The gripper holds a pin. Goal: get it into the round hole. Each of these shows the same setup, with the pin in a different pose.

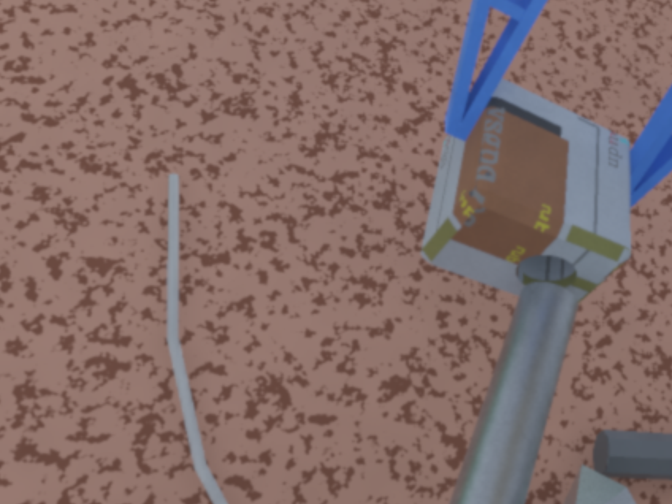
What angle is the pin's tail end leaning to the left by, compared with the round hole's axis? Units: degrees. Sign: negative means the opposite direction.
10.8

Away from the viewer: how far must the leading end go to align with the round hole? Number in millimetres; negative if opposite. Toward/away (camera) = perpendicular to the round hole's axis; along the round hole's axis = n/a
-4

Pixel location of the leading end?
[549, 300]

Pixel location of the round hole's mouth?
[546, 273]

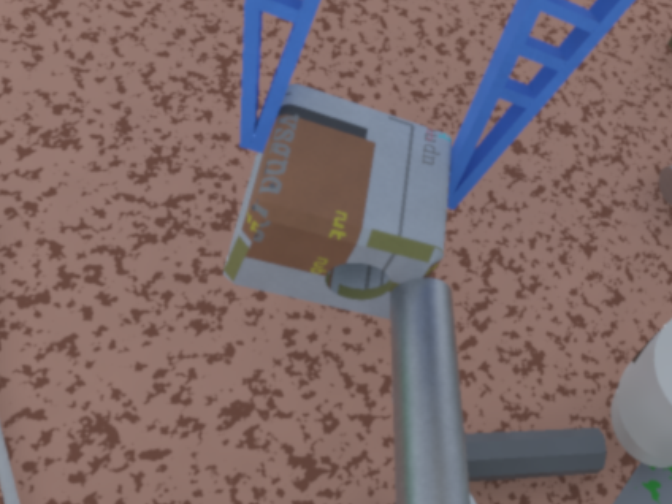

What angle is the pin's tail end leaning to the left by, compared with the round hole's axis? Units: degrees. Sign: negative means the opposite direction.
-6.7

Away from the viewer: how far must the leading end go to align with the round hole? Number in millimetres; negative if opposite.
-2

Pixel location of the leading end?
[421, 296]

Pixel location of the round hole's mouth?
[358, 281]

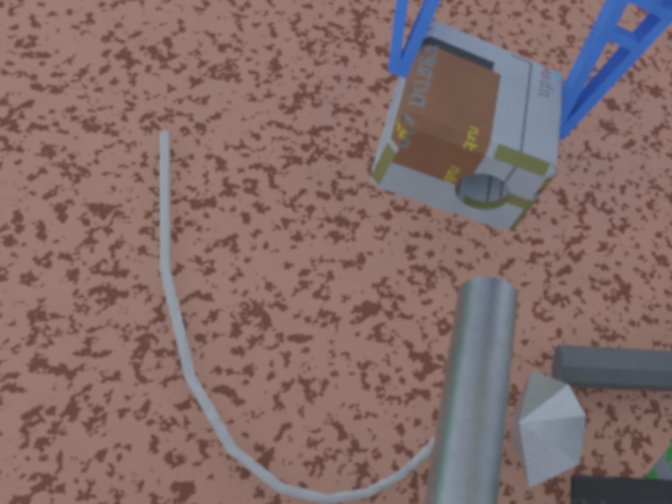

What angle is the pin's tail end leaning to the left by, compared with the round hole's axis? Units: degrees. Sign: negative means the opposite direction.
0.0

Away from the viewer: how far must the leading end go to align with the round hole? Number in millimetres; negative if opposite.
1

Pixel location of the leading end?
[488, 294]

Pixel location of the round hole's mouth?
[482, 192]

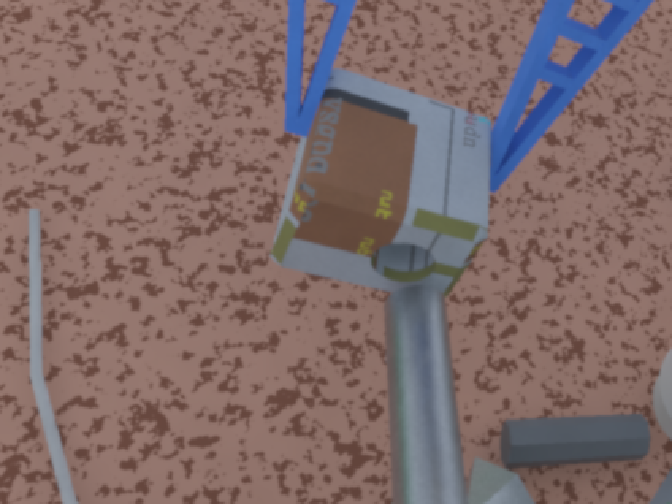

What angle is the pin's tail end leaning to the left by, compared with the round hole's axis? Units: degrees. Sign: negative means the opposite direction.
-8.0

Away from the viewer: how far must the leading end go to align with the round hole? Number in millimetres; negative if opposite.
-9

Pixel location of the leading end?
[415, 304]

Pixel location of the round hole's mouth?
[403, 262]

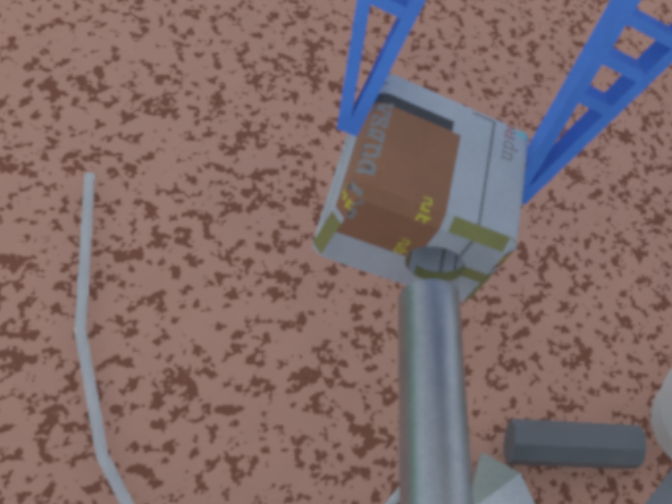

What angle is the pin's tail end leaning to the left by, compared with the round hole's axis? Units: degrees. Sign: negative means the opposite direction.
-10.3

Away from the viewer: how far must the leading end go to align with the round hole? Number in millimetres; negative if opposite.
0

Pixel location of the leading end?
[429, 297]

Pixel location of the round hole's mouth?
[435, 264]

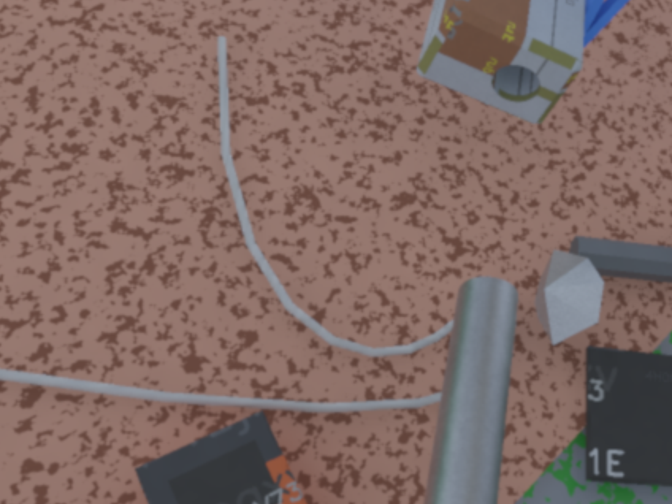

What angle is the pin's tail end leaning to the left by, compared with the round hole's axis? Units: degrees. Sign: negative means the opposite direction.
0.0

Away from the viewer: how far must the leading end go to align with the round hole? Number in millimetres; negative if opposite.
0

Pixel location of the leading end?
[488, 294]

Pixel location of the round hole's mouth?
[516, 83]

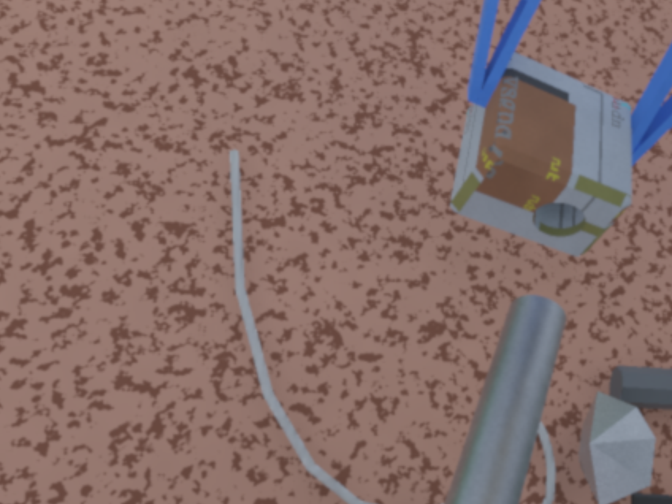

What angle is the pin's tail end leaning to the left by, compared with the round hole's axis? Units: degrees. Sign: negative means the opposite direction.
9.2

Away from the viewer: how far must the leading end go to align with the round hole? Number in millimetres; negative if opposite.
2

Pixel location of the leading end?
[537, 314]

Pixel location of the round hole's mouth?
[559, 220]

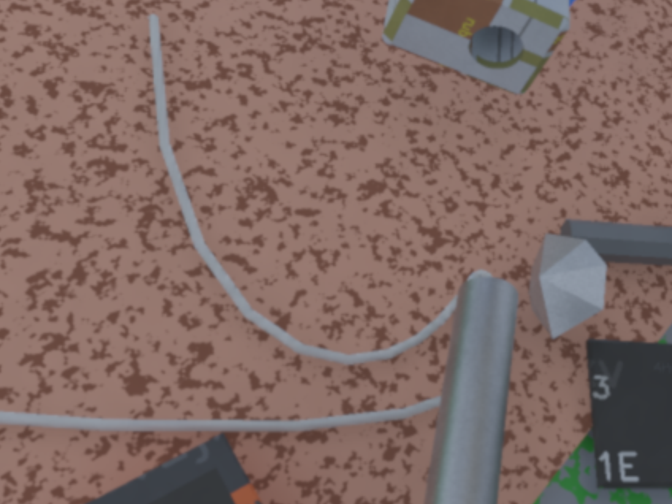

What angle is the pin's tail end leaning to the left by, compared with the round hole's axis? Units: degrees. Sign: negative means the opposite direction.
4.2

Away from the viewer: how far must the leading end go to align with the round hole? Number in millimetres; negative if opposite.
-22

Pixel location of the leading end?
[488, 294]

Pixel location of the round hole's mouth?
[496, 48]
